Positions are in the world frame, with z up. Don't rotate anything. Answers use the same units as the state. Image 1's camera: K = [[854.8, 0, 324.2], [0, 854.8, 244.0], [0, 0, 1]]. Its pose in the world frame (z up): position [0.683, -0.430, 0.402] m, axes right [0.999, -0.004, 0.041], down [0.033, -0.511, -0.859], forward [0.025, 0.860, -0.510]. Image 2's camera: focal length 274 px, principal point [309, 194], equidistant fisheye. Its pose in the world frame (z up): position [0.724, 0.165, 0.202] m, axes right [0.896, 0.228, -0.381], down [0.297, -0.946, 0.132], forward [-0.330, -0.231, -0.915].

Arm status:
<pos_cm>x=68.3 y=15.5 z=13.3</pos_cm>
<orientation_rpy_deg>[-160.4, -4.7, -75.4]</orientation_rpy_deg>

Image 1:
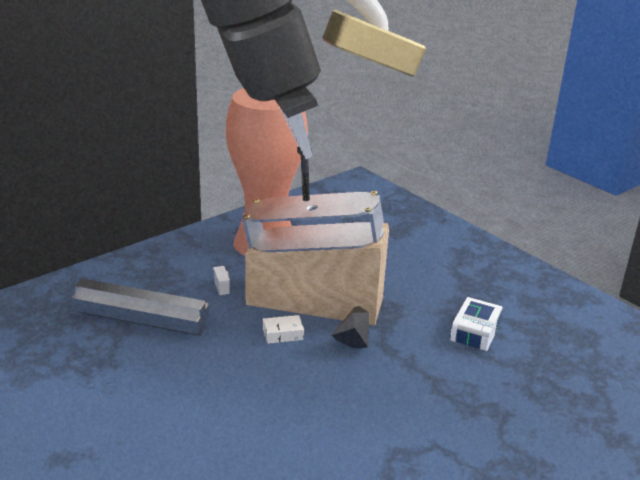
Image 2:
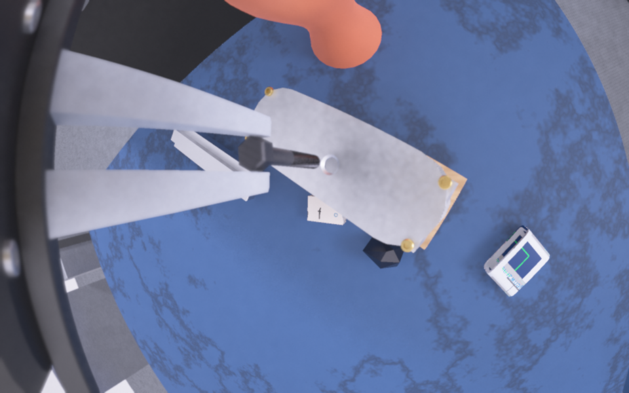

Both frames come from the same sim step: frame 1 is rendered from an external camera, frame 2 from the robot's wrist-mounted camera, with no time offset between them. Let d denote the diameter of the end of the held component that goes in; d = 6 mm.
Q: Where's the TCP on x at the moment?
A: 68.3 cm
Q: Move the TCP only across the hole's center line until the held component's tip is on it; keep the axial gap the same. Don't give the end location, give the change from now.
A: x=0.3 y=0.0 z=0.1
